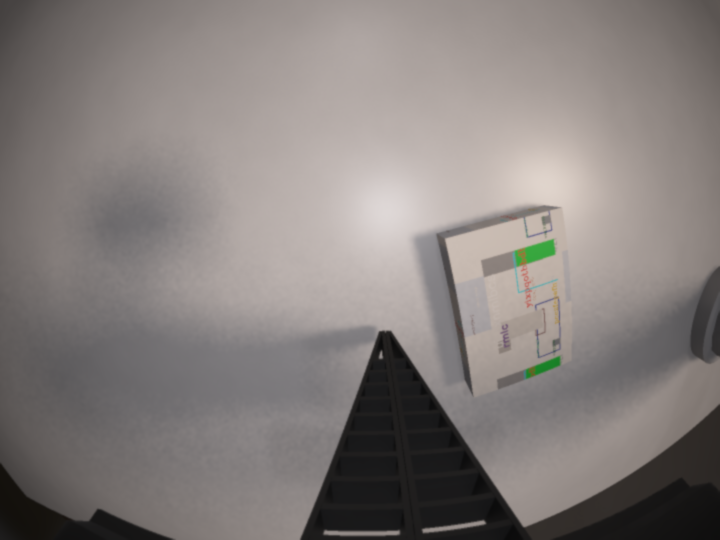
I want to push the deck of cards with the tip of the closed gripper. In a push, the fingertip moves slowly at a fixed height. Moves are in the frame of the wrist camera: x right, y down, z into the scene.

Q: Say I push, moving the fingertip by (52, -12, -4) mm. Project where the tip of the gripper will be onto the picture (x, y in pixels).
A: (489, 312)

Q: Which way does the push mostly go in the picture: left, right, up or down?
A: right

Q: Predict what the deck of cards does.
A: It slides along with almost no turn.
